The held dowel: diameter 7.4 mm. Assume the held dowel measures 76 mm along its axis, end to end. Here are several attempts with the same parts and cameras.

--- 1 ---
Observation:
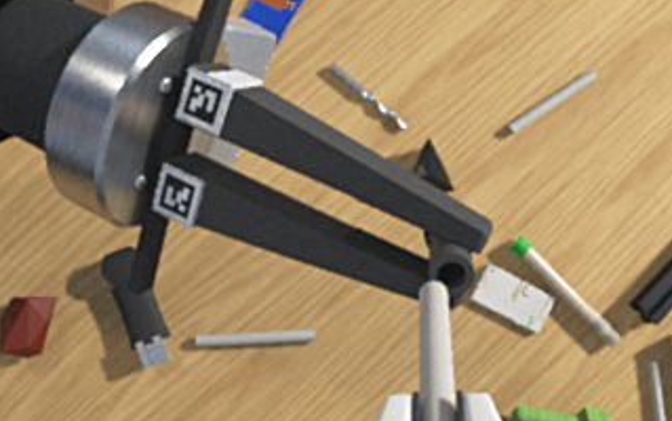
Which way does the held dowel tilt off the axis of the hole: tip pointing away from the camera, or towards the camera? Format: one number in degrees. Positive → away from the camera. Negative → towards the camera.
-0.9
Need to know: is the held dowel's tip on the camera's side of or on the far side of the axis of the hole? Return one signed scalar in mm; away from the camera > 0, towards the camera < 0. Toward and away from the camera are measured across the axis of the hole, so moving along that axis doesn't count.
-1.5
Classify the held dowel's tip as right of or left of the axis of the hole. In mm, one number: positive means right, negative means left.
-5.3
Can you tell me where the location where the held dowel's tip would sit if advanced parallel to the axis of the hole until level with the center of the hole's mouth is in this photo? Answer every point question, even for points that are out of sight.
(433, 271)

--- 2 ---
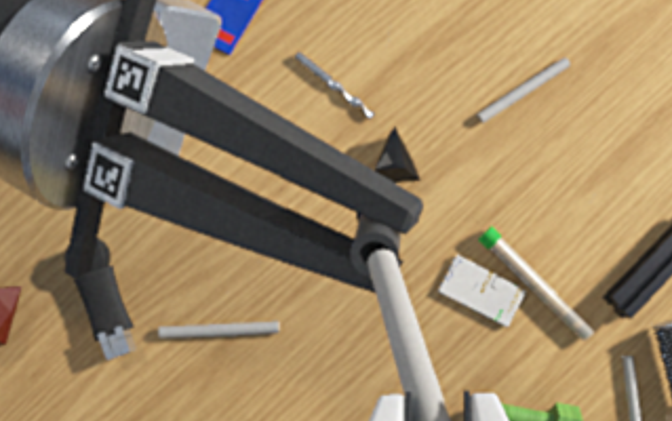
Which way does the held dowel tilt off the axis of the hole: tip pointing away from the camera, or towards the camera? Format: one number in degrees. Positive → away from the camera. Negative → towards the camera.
-9.3
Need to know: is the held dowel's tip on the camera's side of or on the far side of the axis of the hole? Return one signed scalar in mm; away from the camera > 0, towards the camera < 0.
-2.8
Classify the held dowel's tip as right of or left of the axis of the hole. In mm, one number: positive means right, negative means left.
2.2
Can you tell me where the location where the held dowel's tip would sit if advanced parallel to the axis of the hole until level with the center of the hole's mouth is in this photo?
(384, 247)

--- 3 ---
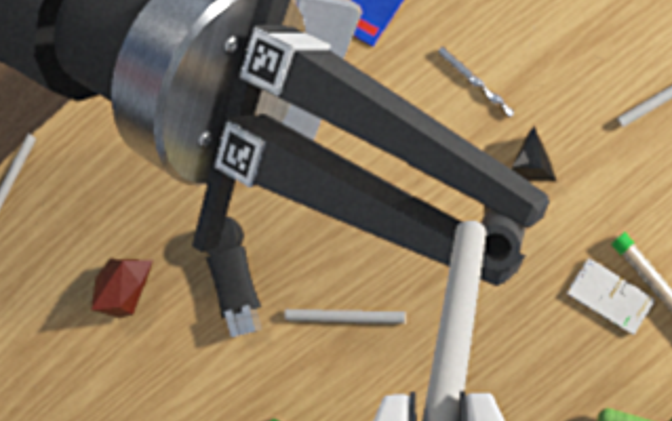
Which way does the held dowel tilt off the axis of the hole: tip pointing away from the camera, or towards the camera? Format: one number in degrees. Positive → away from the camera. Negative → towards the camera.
-19.3
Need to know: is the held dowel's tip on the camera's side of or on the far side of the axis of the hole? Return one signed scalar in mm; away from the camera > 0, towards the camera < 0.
-7.1
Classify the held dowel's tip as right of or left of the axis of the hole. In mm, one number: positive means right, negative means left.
-7.7
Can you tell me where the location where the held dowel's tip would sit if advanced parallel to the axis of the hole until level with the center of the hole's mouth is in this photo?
(478, 214)
